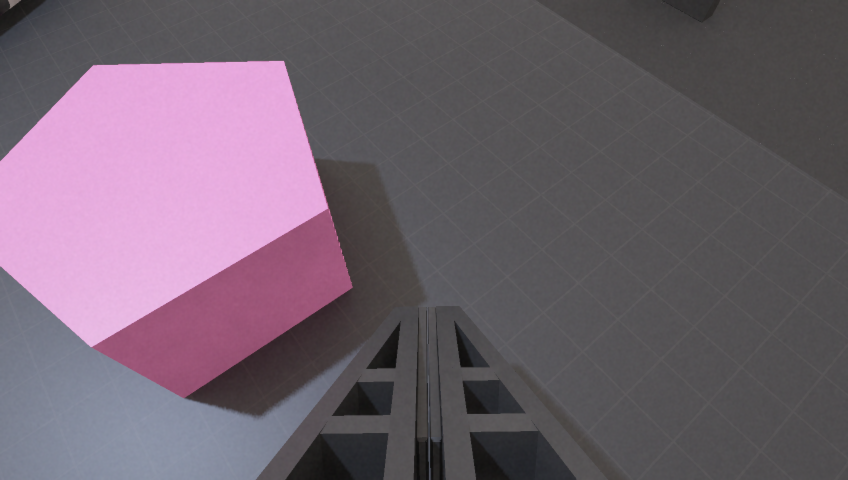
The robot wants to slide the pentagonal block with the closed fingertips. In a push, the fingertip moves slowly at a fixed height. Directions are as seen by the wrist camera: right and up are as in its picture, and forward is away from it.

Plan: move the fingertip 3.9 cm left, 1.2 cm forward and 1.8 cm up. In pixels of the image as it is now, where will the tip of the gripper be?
[249, 235]

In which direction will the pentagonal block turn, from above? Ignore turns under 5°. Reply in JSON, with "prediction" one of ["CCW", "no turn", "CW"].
{"prediction": "no turn"}
